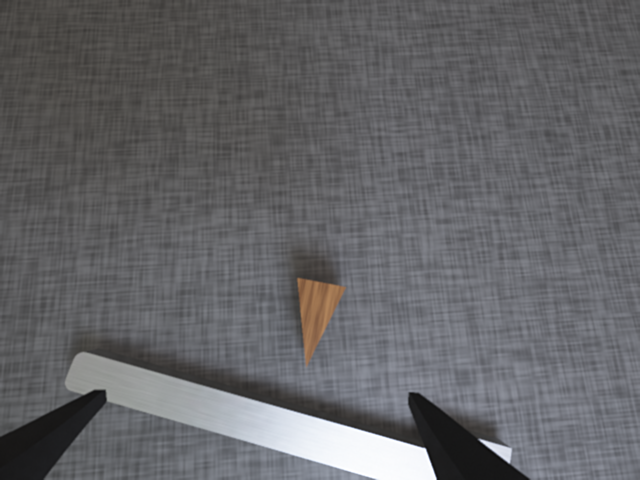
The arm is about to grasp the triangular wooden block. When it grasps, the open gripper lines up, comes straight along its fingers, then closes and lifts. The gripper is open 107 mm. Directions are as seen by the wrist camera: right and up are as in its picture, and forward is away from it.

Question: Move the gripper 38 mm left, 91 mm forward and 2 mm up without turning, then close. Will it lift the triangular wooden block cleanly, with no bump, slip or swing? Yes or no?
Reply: No
